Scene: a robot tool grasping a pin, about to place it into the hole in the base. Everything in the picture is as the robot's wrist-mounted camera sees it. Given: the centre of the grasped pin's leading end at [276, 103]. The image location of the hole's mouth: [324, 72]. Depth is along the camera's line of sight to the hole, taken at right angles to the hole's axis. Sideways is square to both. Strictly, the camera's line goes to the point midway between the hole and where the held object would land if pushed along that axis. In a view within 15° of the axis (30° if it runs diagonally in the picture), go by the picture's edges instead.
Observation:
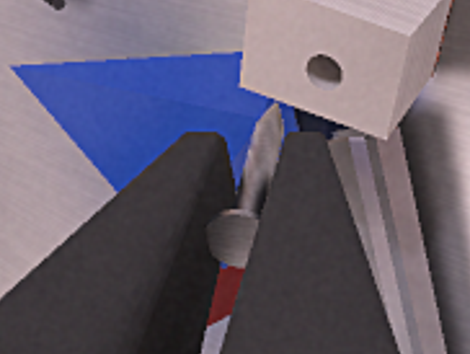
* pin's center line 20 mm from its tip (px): [255, 184]
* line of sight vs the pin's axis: 37°
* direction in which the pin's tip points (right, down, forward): [0.00, -0.66, 0.75]
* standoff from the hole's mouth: 9.5 mm
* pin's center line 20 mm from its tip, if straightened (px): [215, 164]
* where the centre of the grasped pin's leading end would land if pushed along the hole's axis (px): [300, 79]
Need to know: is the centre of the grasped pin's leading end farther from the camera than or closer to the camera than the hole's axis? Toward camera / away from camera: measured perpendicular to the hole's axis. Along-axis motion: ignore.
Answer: farther
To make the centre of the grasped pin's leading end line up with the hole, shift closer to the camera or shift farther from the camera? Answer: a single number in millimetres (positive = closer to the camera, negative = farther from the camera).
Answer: 4.4
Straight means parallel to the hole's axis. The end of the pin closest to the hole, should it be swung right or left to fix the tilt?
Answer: It should be swung right.
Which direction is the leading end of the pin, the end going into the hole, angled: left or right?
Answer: left
